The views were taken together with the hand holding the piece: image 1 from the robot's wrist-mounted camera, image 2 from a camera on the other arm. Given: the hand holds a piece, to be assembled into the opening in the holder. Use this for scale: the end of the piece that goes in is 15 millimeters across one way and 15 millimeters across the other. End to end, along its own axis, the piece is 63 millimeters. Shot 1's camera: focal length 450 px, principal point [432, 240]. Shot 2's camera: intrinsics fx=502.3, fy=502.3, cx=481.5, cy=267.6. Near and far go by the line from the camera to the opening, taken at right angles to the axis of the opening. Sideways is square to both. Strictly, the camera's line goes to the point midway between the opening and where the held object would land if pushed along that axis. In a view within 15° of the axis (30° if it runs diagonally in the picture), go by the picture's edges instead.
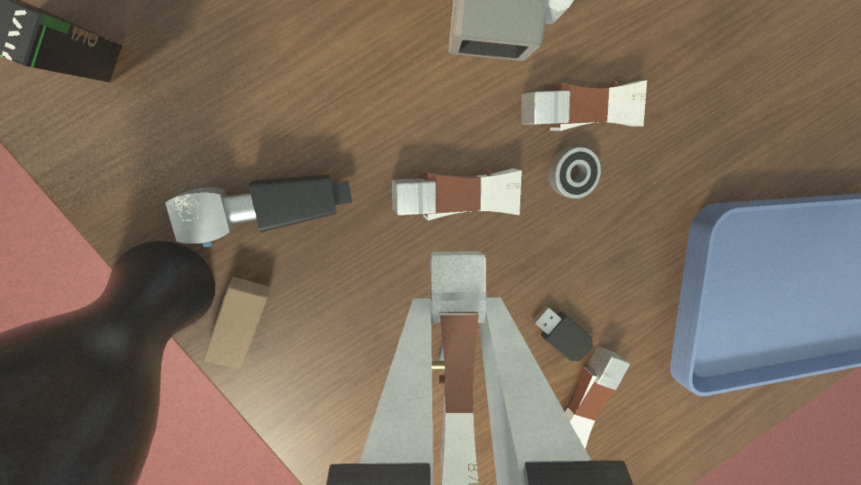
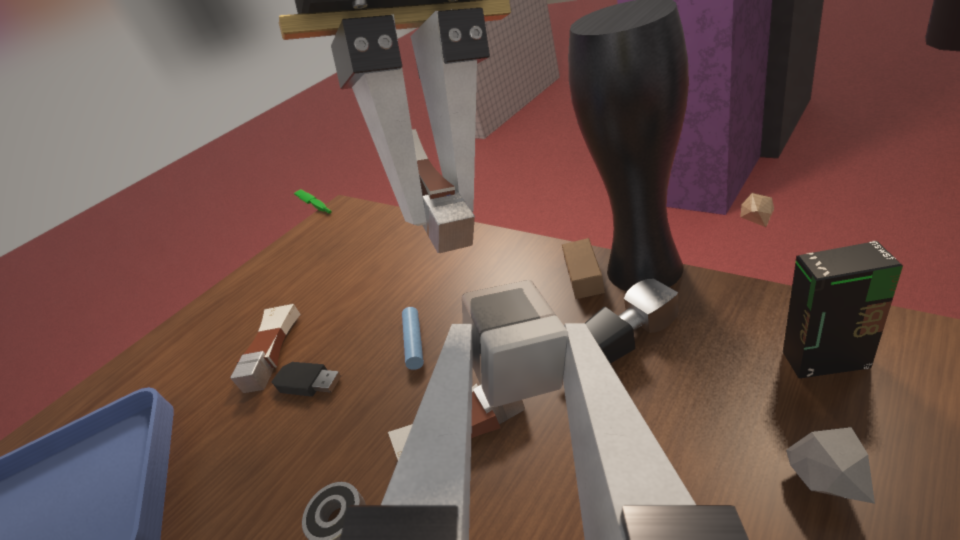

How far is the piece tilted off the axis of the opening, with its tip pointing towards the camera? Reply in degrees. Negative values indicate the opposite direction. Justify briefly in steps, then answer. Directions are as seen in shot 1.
Tip at [456, 253]
50 mm back along its center line: [458, 426]
If it were straight, that would be at [440, 411]
The difference has a component of 15.8 px nearer to the camera
At about 1.98 px/mm, that's 15.8 / 1.98 = 8.0 mm
Its back end leans asin(8.0 / 50) = 9° that way, so its tip points further from the camera
Final answer: -9
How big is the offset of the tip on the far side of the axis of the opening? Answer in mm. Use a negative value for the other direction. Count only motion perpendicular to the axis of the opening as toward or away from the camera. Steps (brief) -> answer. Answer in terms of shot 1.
Shot 1: tip at [456, 253], opening at [491, 49]
Shot 2: tip at [456, 235], opening at [497, 314]
Let g be the gap along the axis, d the offset away from shot 1's camera, and s the offset to the right in shot 1
s ≈ -3.3 mm
In shot 1 it looks 53.4 mm out along the axis: 0.98 g + 0.2 d = 53.4
In shot 2 it looks 33.5 mm out along the axis: 0.69 g - 0.64 d + 0.34 s = 33.5
Solving: g = 53.7 mm, d = 3.8 mm
Final answer: 3.8
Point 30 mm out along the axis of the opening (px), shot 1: [477, 170]
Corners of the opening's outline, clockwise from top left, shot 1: [463, 40], [528, 46], [516, 58], [459, 52]
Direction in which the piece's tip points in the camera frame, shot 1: [-0.01, -1.00, -0.04]
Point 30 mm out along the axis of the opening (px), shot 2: [467, 260]
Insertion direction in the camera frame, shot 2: [0.31, 0.53, -0.79]
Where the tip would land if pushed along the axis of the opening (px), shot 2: [506, 323]
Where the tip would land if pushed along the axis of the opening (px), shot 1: [478, 51]
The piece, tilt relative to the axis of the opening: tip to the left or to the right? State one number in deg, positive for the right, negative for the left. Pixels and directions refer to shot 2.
1
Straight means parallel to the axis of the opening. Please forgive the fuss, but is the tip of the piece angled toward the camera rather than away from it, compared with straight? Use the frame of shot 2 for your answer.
No
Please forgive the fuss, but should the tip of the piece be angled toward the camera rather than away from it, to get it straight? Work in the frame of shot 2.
Yes
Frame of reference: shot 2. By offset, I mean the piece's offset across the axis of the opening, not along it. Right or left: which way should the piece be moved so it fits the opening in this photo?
left
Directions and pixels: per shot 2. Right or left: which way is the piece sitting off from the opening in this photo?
right
